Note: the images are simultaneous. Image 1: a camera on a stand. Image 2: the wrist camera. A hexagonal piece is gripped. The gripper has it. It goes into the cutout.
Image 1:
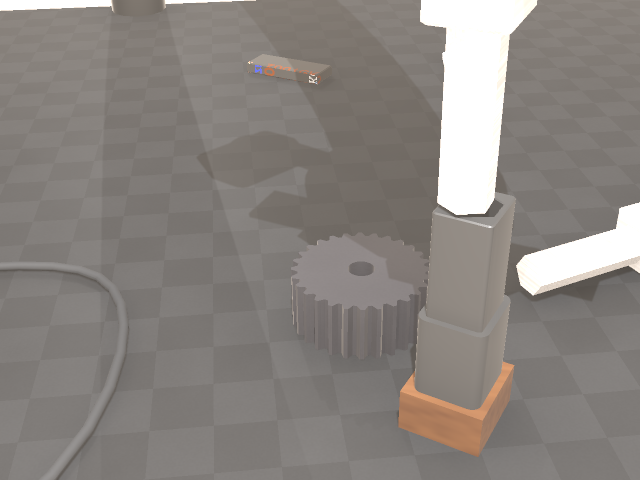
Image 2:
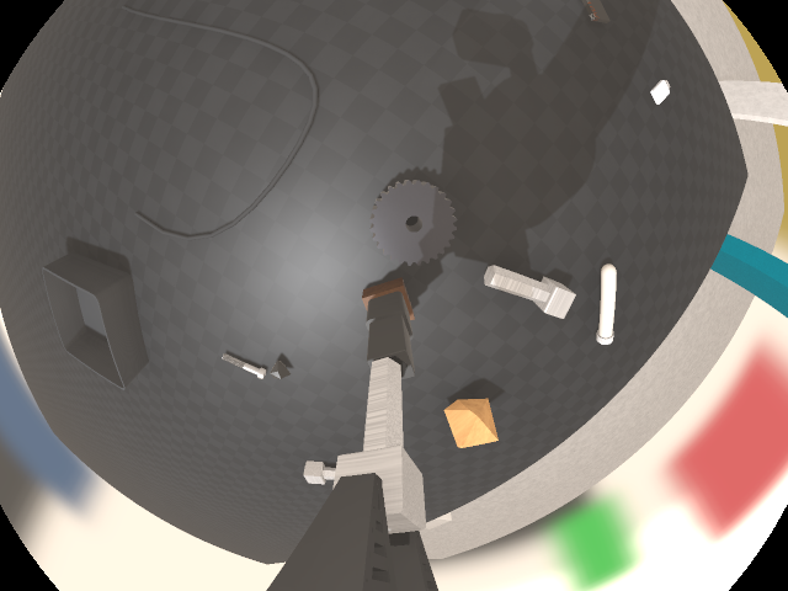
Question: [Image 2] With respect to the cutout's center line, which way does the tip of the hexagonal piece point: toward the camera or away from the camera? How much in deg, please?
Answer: toward, 0.6 deg

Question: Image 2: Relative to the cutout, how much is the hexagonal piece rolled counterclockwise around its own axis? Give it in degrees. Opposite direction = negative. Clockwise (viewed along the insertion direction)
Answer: 2.9

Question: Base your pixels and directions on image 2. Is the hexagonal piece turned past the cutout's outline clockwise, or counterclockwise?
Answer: counterclockwise

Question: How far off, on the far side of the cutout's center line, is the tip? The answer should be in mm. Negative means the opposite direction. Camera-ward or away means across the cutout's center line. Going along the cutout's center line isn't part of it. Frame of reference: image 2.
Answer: -1

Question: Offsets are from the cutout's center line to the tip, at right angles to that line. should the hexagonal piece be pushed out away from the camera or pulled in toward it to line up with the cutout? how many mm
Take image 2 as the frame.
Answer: pushed out away from the camera, 1 mm

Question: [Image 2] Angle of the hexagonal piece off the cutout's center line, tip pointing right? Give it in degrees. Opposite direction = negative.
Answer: 2.0

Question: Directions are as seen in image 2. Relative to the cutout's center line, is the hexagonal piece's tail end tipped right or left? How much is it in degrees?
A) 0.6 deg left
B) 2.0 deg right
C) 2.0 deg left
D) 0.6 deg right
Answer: C
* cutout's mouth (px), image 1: (474, 203)
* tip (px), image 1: (465, 201)
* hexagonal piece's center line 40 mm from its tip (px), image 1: (476, 53)
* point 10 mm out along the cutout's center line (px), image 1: (478, 169)
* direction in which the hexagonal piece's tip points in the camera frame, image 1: [0.03, 0.84, 0.54]
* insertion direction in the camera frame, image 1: [0.01, 0.86, 0.52]
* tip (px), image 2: (385, 369)
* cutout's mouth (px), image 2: (391, 369)
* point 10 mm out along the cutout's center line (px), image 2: (392, 383)
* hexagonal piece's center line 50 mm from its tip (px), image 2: (381, 467)
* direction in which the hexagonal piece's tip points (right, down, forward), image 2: [0.00, -0.44, 0.90]
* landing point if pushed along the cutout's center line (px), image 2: (385, 367)
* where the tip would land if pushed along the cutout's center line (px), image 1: (465, 206)

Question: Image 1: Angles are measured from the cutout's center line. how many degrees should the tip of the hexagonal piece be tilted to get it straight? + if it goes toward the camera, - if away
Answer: +2.0°

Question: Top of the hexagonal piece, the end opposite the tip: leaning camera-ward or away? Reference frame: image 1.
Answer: Camera-ward
